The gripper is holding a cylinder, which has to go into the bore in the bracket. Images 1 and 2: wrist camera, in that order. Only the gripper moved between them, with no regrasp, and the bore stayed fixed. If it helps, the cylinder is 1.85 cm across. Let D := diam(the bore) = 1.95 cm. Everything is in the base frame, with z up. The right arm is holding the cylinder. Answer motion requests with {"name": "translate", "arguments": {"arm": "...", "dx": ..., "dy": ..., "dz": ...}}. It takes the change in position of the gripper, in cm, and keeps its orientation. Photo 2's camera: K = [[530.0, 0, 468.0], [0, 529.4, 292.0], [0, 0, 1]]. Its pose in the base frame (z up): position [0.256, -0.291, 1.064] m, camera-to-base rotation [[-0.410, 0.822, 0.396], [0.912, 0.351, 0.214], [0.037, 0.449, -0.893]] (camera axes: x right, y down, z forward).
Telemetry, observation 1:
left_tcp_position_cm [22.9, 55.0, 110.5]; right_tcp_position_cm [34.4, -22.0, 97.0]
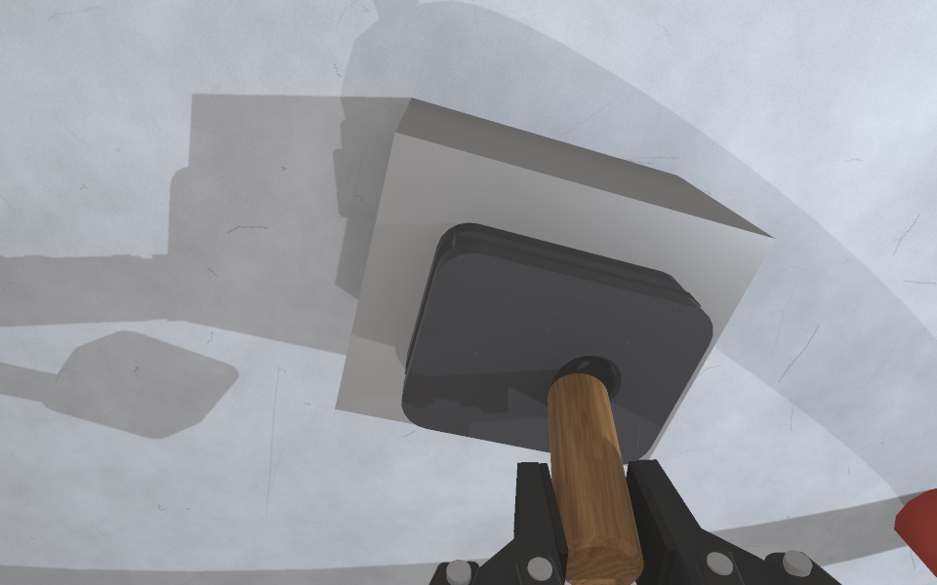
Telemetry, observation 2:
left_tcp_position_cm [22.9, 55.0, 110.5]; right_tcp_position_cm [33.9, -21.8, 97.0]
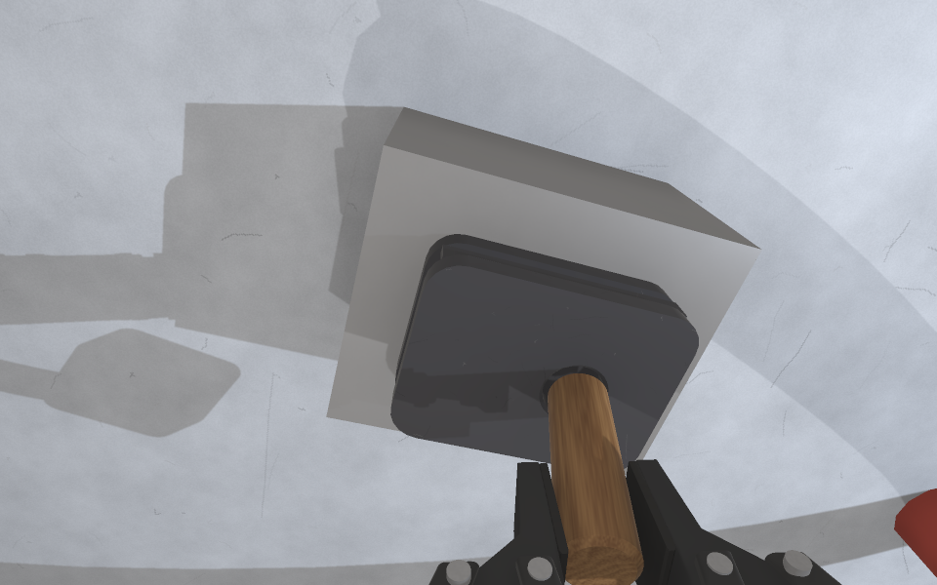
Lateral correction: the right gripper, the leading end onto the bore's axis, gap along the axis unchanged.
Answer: {"name": "translate", "arguments": {"arm": "right", "dx": 0.1, "dy": 0.0, "dz": 0.0}}
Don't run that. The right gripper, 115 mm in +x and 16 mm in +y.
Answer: {"name": "translate", "arguments": {"arm": "right", "dx": 11.5, "dy": 1.6, "dz": 0.0}}
